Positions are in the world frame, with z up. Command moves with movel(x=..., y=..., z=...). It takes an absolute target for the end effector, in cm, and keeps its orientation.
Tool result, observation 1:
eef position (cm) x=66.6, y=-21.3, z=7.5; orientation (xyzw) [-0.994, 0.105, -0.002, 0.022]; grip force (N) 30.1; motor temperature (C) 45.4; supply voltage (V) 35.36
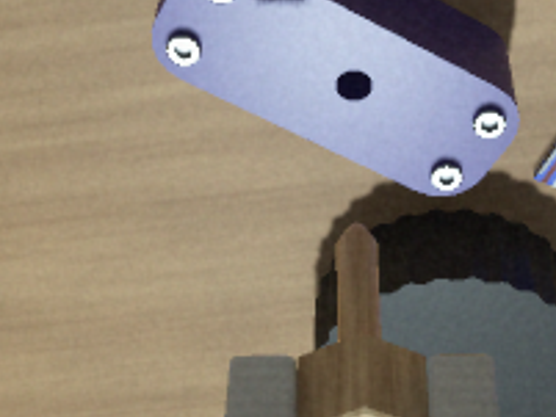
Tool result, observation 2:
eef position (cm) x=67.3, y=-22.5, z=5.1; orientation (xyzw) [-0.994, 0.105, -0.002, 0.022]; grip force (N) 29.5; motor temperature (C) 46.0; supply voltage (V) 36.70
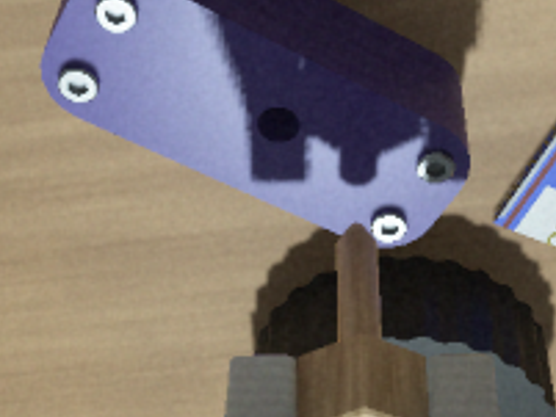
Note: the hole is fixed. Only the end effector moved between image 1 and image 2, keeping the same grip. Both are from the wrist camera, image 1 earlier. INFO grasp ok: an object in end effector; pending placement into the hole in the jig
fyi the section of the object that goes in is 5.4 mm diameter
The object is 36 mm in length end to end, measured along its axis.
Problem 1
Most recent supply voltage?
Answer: 36.70 V
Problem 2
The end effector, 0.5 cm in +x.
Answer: movel(x=67.8, y=-22.5, z=5.1)
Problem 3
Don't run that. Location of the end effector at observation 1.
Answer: x=66.6, y=-21.3, z=7.5
